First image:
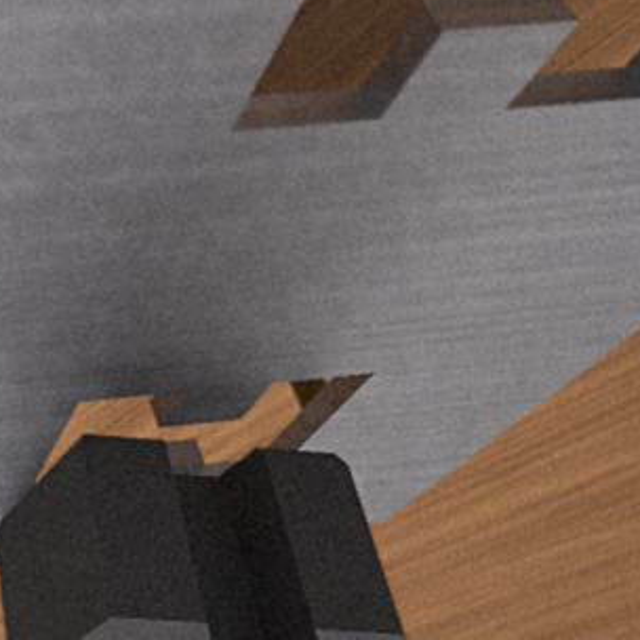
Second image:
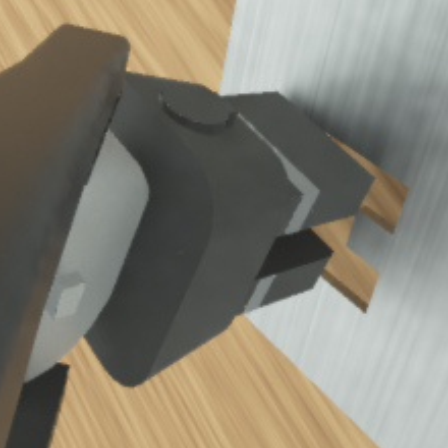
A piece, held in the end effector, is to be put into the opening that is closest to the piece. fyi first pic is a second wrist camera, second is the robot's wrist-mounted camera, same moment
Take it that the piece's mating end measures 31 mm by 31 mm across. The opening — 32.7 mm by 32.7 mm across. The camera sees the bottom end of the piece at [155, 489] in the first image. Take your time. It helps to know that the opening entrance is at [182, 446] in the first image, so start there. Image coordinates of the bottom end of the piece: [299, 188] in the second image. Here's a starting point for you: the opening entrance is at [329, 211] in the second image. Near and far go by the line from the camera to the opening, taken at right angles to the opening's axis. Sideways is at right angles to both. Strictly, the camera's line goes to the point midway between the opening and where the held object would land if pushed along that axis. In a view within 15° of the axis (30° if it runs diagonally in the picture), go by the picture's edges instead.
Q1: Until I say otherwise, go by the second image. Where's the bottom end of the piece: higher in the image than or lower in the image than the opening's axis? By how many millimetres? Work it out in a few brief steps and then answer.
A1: Leading end at [299, 188], opening at [329, 211]
Gap along the axis ≈ 2.1 mm
Pushed straight in, it lands at [306, 185]
Its miss has a component of 31.6 px toward the top of the picture
Scale that way ≈ 4.6 px/mm
Offset = 31.6 / 4.6 = 6.9 mm
Answer: higher, 6.9 mm
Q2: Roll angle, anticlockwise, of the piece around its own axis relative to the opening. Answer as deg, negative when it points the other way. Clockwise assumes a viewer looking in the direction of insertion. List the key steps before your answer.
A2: Across its leading end, its midline runs from [258, 148] to [344, 232]
Matched to the opening, that would run from [255, 155] to [348, 224]
So it's rolled about 8° clockwise
Answer: -8
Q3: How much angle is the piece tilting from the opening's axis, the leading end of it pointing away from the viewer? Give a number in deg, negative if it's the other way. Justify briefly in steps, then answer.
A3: Leading end at [299, 188]
50 mm back along its center line: [109, 228]
If it were straight, that would be at [104, 256]
The difference has a component of 12.1 px toward the viewer
At about 2.66 px/mm, that's 12.1 / 2.66 = 4.5 mm
Its back end leans asin(4.5 / 50) = 5° that way, so its leading end points away from the viewer
Answer: +5
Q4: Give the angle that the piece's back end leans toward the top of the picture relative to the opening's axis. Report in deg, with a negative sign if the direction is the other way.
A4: +5
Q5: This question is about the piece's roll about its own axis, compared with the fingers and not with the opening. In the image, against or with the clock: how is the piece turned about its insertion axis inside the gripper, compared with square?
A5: with the clock
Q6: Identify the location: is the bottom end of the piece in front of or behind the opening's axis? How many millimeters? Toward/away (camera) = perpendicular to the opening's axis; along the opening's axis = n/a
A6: behind, 3.9 mm
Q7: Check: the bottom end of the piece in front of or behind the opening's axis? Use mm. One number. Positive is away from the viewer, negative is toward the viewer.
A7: +3.9
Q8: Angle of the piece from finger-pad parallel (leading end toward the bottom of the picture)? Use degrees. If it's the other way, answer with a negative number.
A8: 0
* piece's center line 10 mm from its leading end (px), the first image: [174, 578]
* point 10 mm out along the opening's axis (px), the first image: [214, 535]
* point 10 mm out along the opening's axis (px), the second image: [296, 223]
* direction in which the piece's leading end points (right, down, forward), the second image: [0.73, -0.08, 0.67]
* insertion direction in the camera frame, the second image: [0.76, -0.19, 0.62]
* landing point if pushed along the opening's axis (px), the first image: [149, 471]
